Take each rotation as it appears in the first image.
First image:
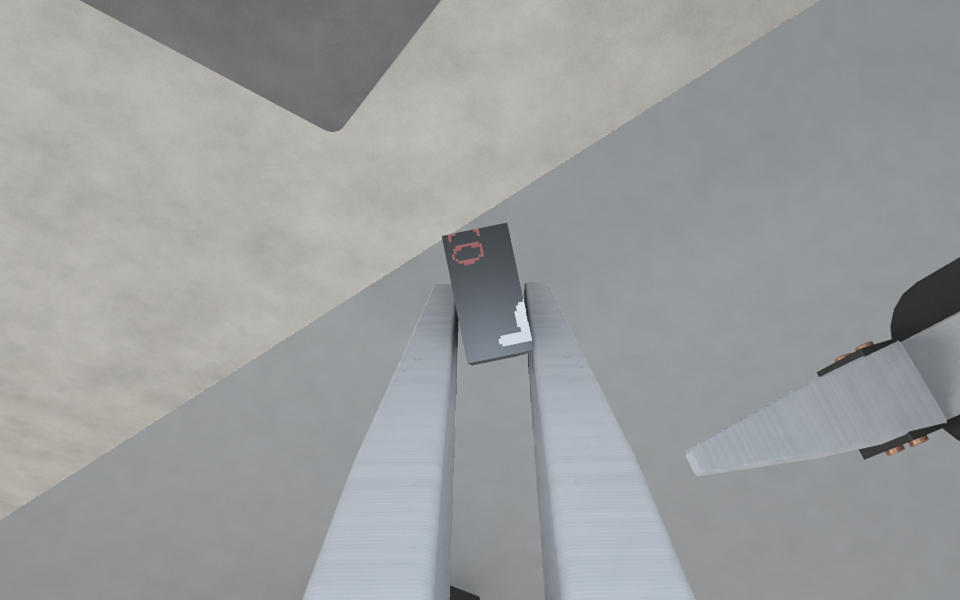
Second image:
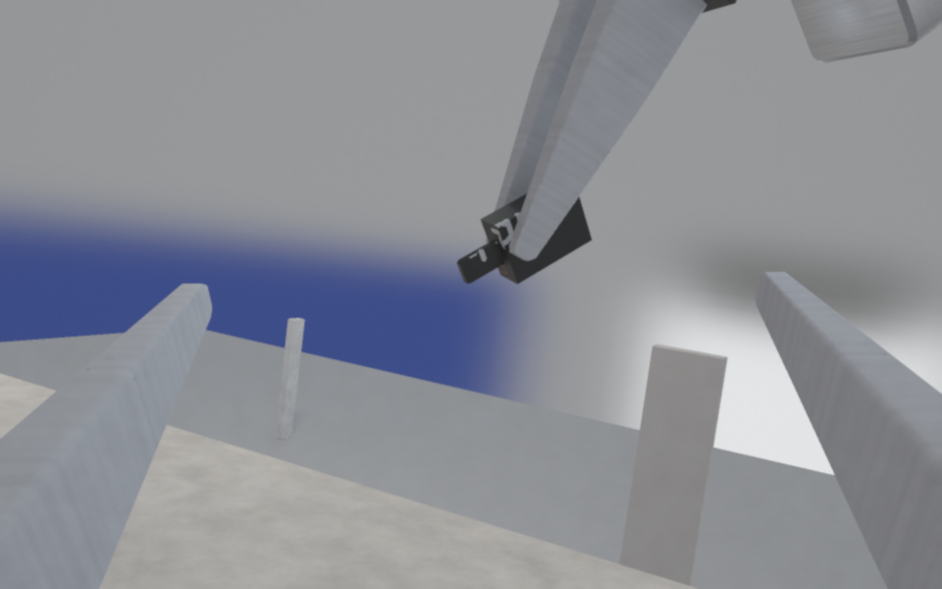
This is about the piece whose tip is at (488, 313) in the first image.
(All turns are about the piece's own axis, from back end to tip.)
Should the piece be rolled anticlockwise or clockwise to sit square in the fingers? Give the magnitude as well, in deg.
clockwise, 10°
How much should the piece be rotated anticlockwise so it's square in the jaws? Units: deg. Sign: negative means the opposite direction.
-10
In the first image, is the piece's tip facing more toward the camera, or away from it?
away
